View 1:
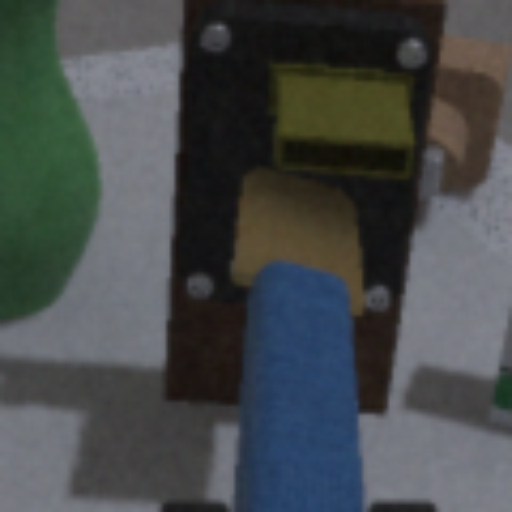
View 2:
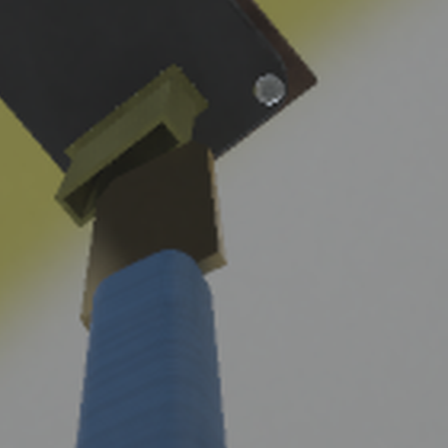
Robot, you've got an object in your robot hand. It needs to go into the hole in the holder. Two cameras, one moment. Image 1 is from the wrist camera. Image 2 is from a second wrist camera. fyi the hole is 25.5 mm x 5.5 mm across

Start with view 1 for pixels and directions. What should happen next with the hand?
Tilt the object's back end 6° farther from the camera, pivoting on its tip. Turn it 12° counterclockwise, as seen from its back end. Move the object 9.5 mm right and 1.5 mm farther from the camera. Then push it straight in.
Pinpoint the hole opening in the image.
(344, 156)
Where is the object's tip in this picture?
(298, 180)
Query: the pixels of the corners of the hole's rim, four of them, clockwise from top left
(284, 140), (408, 149), (404, 173), (281, 163)
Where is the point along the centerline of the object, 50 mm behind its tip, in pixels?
(298, 296)
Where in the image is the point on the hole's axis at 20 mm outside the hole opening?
(348, 203)
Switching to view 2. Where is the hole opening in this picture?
(121, 171)
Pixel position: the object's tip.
(154, 162)
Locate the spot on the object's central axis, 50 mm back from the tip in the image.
(152, 295)
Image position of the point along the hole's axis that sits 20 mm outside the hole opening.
(108, 206)
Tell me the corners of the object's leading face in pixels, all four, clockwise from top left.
(114, 179), (192, 140), (195, 144), (117, 183)
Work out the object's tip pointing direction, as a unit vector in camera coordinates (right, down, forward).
[0.00, -0.26, 0.97]
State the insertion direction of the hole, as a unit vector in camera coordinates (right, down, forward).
[0.07, -0.19, 0.98]
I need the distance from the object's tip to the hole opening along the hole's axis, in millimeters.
12.2 mm
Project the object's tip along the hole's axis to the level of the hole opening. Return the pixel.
(159, 142)
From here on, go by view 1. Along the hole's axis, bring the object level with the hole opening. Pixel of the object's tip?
(298, 152)
